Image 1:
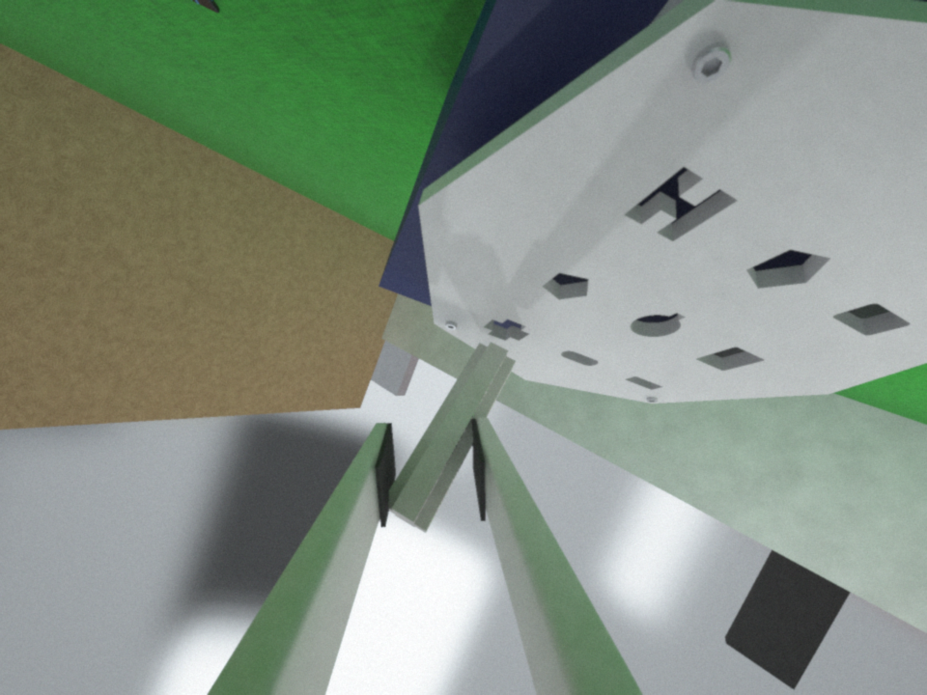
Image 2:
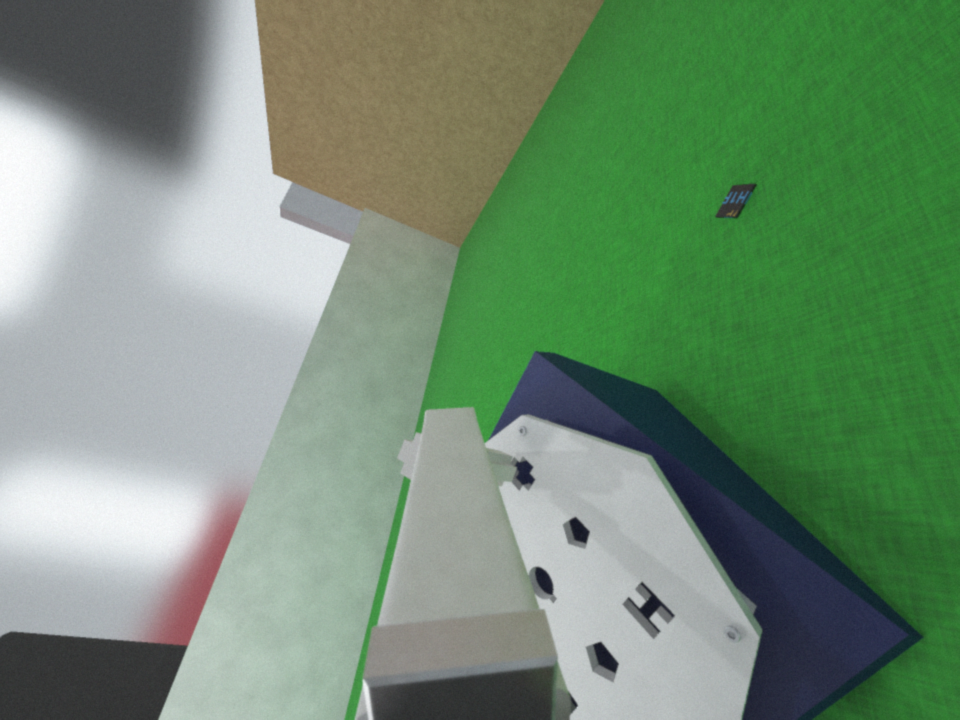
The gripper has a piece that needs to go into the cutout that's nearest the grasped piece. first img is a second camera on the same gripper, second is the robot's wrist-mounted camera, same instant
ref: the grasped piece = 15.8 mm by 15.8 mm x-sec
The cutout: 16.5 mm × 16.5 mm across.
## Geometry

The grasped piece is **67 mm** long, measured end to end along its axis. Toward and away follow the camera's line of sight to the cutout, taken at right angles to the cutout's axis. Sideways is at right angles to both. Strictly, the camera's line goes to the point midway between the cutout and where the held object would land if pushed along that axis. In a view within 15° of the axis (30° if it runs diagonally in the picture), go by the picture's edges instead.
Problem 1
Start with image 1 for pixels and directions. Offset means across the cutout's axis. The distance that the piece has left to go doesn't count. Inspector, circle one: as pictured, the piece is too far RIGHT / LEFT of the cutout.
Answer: Left

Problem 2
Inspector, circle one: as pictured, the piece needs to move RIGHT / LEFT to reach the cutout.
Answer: Right

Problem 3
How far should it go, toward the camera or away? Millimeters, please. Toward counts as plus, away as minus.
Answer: +6 mm

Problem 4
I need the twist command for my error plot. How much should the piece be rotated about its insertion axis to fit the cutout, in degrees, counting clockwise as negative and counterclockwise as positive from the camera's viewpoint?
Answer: -20°

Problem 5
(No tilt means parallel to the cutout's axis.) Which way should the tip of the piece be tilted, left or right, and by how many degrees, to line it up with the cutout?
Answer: Left, 17 degrees

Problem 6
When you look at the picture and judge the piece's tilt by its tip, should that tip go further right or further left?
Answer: The tip should go further left.

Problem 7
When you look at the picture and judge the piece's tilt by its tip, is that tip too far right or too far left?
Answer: The tip is too far right.

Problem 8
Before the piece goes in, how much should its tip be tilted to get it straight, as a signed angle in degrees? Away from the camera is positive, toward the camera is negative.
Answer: -10°
